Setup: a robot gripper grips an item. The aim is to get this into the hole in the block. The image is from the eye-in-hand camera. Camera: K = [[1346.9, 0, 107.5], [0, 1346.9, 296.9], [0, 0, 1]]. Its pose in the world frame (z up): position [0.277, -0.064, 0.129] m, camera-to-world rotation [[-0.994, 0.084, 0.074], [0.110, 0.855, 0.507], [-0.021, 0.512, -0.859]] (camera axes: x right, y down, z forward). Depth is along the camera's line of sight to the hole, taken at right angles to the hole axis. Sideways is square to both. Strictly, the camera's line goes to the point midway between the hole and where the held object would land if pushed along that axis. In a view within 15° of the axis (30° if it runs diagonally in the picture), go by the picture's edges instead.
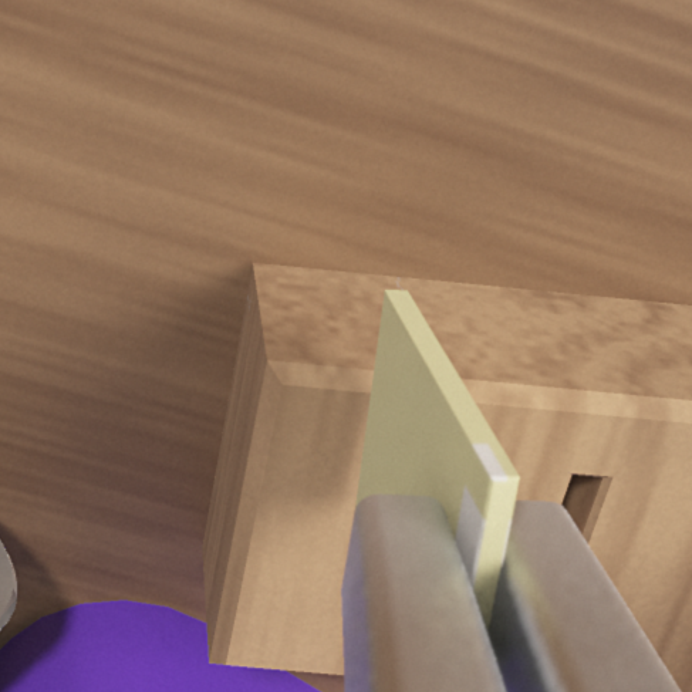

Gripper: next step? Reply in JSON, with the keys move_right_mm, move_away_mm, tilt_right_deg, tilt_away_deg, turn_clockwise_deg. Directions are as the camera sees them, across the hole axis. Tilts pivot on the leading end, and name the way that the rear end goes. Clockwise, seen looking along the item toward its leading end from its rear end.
{"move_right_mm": 11.2, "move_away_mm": 28.8, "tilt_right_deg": -6, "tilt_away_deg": 4, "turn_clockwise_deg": 4}
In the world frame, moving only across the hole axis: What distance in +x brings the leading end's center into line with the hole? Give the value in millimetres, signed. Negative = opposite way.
-18.4
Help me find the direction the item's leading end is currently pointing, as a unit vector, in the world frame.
[0.08, 0.09, -0.99]
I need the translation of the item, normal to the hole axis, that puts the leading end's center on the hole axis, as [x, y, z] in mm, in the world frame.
[-18.4, 24.8, 0.0]
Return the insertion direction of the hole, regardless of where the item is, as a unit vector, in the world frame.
[0.00, 0.00, -1.00]
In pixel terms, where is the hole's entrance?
(555, 573)
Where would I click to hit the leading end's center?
(379, 402)
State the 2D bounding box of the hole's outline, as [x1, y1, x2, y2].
[510, 478, 605, 660]
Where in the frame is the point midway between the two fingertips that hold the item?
(449, 547)
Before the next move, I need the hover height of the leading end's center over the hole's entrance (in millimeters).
1.4 mm
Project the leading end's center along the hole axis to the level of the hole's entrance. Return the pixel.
(377, 394)
